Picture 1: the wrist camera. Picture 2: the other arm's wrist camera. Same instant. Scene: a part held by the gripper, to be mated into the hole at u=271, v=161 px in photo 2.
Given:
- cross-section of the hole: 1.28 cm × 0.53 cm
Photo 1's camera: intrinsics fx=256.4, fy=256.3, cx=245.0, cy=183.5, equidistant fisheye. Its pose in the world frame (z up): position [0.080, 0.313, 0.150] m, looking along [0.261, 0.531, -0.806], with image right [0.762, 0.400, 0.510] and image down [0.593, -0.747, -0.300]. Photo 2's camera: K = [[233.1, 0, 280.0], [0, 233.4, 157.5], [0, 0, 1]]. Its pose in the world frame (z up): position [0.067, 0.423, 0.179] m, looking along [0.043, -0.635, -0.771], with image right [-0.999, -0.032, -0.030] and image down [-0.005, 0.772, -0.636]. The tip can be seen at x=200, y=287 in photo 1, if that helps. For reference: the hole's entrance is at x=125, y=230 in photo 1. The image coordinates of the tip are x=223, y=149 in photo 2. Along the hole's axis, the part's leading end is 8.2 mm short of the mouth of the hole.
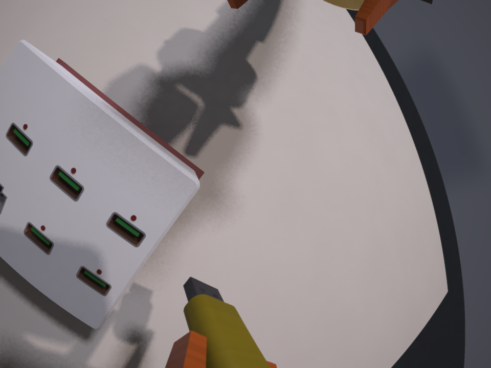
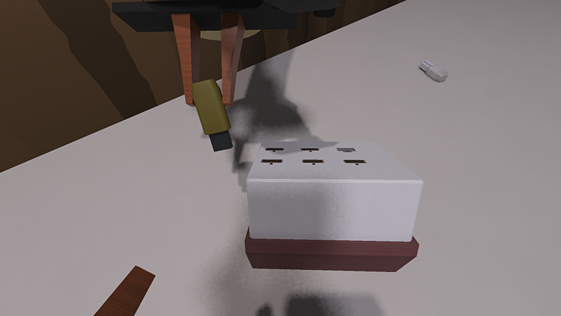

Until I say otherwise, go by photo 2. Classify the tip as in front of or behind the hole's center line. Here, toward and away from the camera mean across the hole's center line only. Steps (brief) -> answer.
Photo 2: tip at x=223, y=149, hole at x=271, y=161
Photo 1: tip at x=200, y=287, hole at x=125, y=230
Let g be the gap along the axis, d the offset away from photo 2's camera, and s the offset to the right in photo 2
s ≈ -30.7 mm
In photo 2 it looks 8.4 mm out along the axis: 0.94 g + 0.34 d + 0.04 s = 8.4
In photo 1 it looks 1.7 mm out along the axis: 0.37 g + 0.91 d + 0.2 s = 1.7
Solving: g = 8.4 mm, d = 5.2 mm
Answer: Behind
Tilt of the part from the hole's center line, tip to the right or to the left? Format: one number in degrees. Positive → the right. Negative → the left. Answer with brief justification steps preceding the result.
Tip at x=223, y=149
30 mm back along its center line: x=209, y=103
If it were straight, that would be at x=219, y=102
The difference has a component of 10.1 px to the left
At about 1.69 px/mm, that's 10.1 / 1.69 = 6.0 mm
Its back end leans asin(6.0 / 30) = 12° that way, so its tip points to the right
Answer: 12
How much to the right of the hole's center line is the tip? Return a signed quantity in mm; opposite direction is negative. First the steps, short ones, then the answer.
Tip at x=223, y=149, hole at x=271, y=161
Gap along the axis ≈ 8.2 mm
Pushed straight in, it lands at x=224, y=161
Its miss has a component of 46.9 px to the left
Scale that way ≈ 1.53 px/mm
Offset = 46.9 / 1.53 = 30.7 mm
Answer: -30.7
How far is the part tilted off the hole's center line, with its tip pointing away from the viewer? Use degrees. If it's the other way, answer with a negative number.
-3
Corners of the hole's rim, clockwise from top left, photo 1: x=114, y=213, x=144, y=234, x=136, y=246, x=107, y=224
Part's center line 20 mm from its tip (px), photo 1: x=218, y=328
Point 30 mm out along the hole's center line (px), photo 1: x=100, y=267
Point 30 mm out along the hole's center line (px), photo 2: x=270, y=115
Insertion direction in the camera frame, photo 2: [0.01, 0.94, 0.33]
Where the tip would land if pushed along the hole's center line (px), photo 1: x=199, y=276
